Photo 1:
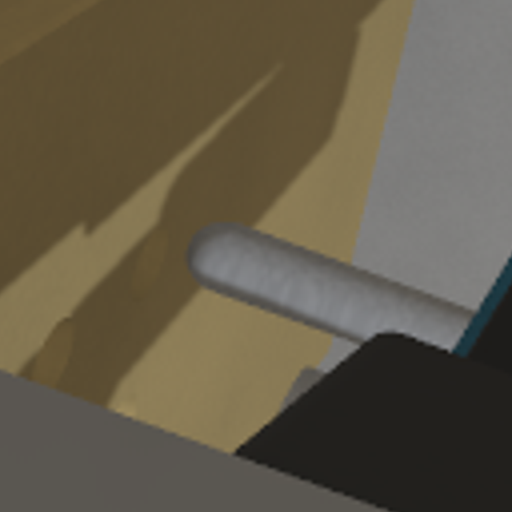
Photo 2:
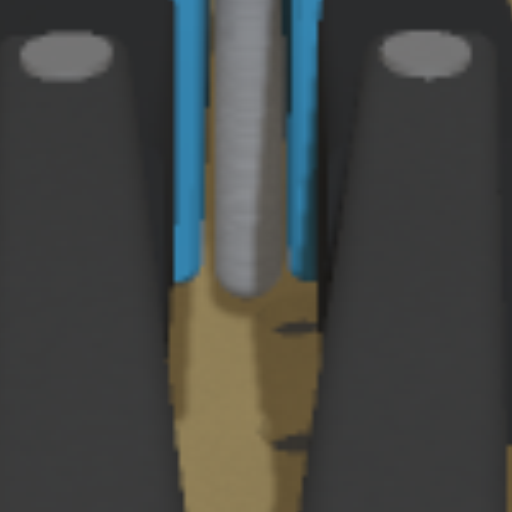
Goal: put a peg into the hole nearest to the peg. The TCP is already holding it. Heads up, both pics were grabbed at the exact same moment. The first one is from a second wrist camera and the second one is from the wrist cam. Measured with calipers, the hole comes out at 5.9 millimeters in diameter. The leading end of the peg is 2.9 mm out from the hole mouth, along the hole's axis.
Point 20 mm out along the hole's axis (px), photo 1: (428,353)
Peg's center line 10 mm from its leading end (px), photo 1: (332,296)
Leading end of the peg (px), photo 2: (248,293)
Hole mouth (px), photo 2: (297,313)
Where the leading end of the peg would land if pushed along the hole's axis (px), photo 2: (250,329)
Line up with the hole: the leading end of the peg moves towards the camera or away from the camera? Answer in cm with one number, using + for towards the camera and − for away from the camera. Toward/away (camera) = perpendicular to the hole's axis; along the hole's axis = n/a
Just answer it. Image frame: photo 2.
-0.16
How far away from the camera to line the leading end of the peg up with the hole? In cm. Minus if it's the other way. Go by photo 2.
0.16
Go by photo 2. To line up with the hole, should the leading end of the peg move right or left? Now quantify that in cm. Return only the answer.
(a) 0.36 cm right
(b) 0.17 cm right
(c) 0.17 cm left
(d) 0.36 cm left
a
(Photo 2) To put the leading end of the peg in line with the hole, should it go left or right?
Right
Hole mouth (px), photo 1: (149,264)
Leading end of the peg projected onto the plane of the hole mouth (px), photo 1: (147,230)
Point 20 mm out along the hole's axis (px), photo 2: (283,69)
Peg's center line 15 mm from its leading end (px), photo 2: (248,106)
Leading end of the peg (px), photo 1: (190,244)
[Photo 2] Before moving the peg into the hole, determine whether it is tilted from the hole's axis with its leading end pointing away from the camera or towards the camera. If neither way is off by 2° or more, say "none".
none
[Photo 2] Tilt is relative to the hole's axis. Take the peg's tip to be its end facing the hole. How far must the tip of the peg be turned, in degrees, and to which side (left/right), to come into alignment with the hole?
3 degrees, right
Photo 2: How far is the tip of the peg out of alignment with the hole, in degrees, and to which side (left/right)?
3 degrees, left
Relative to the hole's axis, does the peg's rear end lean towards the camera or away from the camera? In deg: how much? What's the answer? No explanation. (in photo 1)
3° away
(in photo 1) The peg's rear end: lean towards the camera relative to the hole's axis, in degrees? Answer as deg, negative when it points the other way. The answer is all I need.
-3
